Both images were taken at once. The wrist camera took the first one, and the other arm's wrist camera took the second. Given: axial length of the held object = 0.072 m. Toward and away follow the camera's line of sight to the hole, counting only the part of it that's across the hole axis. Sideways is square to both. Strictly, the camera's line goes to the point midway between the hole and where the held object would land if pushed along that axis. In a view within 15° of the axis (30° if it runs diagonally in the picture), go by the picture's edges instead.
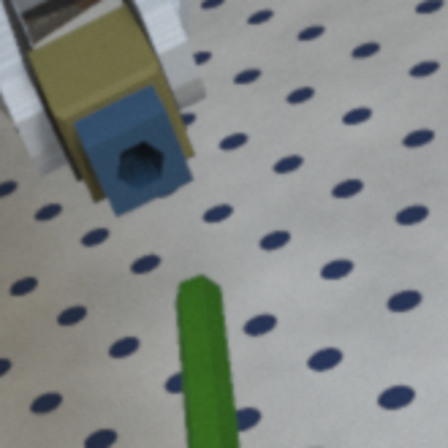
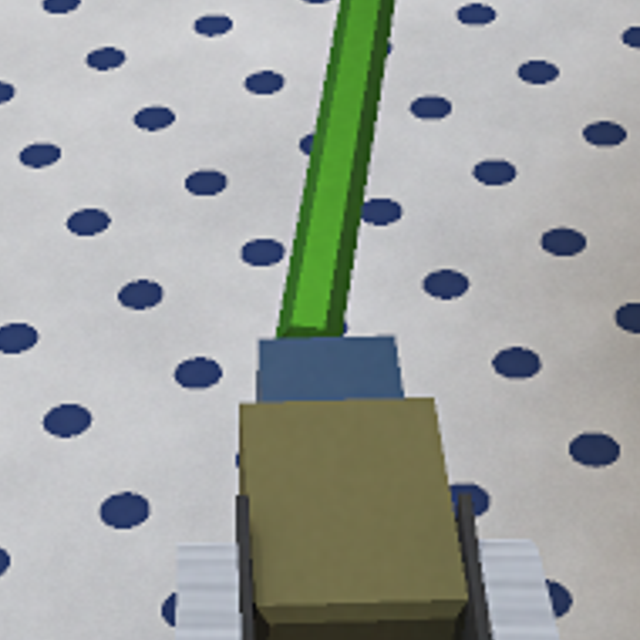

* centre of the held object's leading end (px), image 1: [198, 293]
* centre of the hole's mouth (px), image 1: [140, 165]
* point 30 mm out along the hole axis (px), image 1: [213, 315]
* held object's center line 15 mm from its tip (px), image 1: [207, 385]
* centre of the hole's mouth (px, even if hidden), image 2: [323, 384]
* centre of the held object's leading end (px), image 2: [306, 351]
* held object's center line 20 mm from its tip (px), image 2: [336, 181]
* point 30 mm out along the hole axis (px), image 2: [291, 111]
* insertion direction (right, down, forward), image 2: [0.05, 0.75, -0.66]
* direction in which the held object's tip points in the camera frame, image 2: [-0.14, 0.74, -0.66]
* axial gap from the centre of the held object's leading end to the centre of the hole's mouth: 12.6 mm
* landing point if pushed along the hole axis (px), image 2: [319, 475]
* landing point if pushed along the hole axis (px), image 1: [169, 234]

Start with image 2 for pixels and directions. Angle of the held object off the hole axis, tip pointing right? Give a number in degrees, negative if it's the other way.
-10.8

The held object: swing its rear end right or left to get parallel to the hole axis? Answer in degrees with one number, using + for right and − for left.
-10.8

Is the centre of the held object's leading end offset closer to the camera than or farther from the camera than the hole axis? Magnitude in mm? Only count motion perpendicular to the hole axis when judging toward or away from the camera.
8.1 mm farther

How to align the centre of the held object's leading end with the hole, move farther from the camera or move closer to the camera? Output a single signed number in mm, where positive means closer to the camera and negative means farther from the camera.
8.1

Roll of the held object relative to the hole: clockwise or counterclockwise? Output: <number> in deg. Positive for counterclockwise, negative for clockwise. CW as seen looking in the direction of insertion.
0.3

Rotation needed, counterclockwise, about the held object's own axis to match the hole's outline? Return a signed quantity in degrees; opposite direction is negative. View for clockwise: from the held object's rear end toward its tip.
-0.3

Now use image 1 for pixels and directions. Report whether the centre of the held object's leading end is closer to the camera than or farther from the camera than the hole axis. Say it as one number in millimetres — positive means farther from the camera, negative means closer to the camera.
8.2

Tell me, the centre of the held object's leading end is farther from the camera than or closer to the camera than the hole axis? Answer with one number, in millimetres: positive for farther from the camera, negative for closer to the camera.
8.2
